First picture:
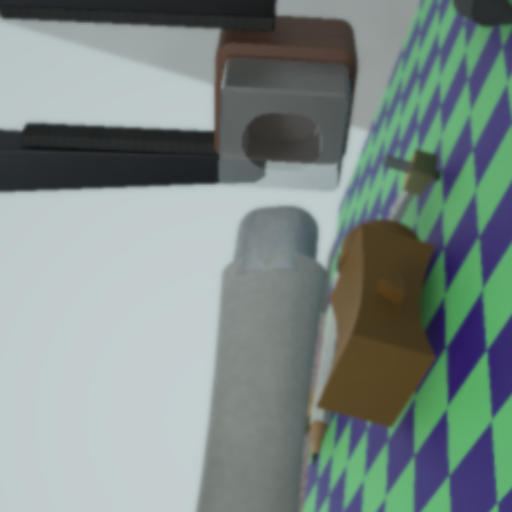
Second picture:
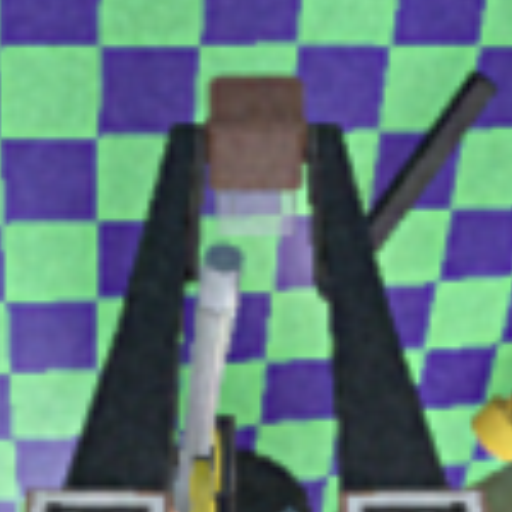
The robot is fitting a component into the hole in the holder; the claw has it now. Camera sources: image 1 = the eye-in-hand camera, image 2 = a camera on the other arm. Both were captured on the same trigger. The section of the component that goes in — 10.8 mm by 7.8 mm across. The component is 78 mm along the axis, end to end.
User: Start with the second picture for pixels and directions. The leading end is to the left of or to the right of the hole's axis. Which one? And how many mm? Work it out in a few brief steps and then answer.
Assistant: Leading end at (223, 257), hole at (256, 209)
Gap along the axis ≈ 11.6 mm
Pushed straight in, it lands at (222, 208)
Its miss has a component of 33.5 px to the left
Scale that way ≈ 5.31 px/mm
Offset = 33.5 / 5.31 = 6.3 mm
=> Left, 6.3 mm
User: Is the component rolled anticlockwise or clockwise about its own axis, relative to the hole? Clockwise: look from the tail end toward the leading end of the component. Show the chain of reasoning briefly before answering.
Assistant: Across its leading end, its midline runs from (204, 253) to (242, 261)
Matched to the hole, that would run from (204, 255) to (242, 259)
So it's rolled about 11° anticlockwise
=> Anticlockwise
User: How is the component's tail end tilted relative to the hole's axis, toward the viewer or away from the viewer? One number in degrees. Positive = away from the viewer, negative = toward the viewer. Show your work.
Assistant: Leading end at (223, 257)
50 mm back along its center line: (196, 441)
If it were straight, that would be at (227, 435)
The difference has a component of 7.2 px toward the viewer
At about 3.26 px/mm, that's 7.2 / 3.26 = 2.2 mm
Its tail end leans asin(2.2 / 50) = 3° that way, so its leading end points away from the viewer
=> -3
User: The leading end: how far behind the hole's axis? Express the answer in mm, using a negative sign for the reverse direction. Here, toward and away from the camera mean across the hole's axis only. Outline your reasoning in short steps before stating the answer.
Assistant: The second picture: leading end at (223, 257), hole at (256, 209)
The first picture: leading end at (278, 228), hole at (282, 142)
Let g be the gap along the axis, d the offset away from the second picture's camera, and s the offset to the right in the second picture
s ≈ -6.3 mm
In the second picture it looks 9.4 mm out along the axis: 0.82 g - 0.58 d - 0.01 s = 9.4
In the first picture it looks -0.1 mm across the axis (right is positive): 1.0 d + 0.06 s = -0.1
Solving: g = 11.6 mm, d = 0.3 mm
=> 0.3
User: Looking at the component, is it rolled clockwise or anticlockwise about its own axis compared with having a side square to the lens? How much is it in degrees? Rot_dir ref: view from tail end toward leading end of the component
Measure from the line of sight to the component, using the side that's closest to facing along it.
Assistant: Can't tell exactly from this view: somewhere between 3 deg anticlockwise and 39 deg anticlockwise. A closer look or another angle would help.
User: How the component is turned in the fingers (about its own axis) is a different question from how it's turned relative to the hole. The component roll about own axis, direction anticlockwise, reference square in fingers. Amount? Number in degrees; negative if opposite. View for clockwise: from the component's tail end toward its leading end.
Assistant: 12
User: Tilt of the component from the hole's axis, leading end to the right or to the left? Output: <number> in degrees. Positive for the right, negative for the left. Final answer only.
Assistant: 8
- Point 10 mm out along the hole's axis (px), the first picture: (280, 179)
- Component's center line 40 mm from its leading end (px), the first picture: (250, 482)
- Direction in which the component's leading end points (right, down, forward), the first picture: [0.10, -0.80, 0.59]
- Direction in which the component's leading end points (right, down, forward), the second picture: [0.13, -0.86, -0.49]
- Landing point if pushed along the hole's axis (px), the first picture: (280, 184)
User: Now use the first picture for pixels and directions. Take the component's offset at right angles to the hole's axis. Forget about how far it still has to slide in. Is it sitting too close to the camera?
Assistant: No
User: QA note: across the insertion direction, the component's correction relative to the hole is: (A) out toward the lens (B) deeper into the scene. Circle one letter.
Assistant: A
